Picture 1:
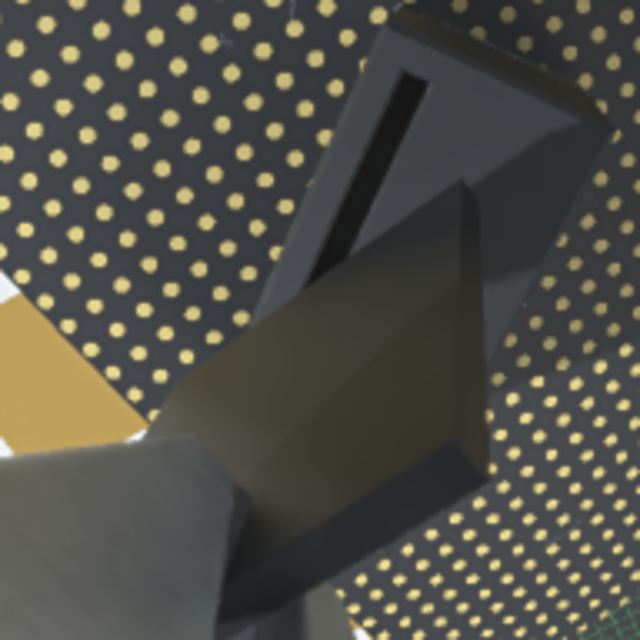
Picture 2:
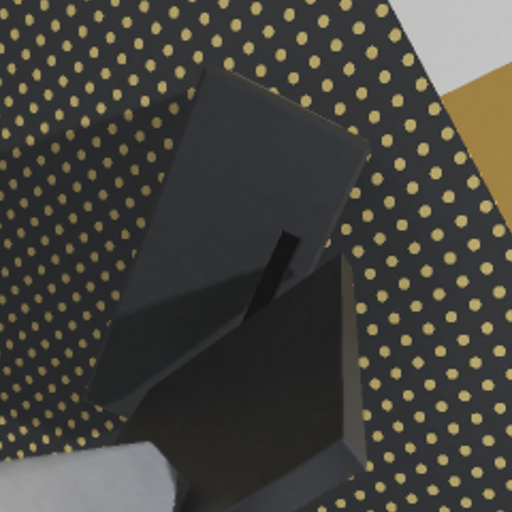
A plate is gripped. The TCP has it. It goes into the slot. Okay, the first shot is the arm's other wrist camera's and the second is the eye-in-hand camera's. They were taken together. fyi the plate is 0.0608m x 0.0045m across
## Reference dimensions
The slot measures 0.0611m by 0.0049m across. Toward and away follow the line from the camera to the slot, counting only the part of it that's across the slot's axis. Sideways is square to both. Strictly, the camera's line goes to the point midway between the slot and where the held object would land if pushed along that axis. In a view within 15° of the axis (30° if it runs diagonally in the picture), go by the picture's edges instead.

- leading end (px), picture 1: (320, 293)
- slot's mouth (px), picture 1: (343, 234)
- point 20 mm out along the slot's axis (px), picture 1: (329, 268)
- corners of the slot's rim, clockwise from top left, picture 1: (403, 71), (430, 83), (290, 383), (267, 372)
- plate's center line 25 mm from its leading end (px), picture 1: (297, 347)
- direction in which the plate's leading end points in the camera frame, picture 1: [0.04, -0.36, 0.93]
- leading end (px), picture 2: (246, 330)
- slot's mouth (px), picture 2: (243, 339)
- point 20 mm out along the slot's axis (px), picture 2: (233, 365)
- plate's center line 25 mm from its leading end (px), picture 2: (231, 368)
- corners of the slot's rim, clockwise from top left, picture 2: (281, 231), (299, 240), (209, 434), (194, 427)
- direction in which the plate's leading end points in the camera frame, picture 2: [0.05, -0.39, 0.92]
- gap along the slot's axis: 12.9 mm
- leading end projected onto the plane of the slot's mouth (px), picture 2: (252, 315)
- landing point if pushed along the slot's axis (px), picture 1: (330, 270)

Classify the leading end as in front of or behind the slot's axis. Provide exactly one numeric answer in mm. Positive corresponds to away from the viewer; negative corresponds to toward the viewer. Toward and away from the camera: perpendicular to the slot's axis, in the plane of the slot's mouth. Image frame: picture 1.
7.1

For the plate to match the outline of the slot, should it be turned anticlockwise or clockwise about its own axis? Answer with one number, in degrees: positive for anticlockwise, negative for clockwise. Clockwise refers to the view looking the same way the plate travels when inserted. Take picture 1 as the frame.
29
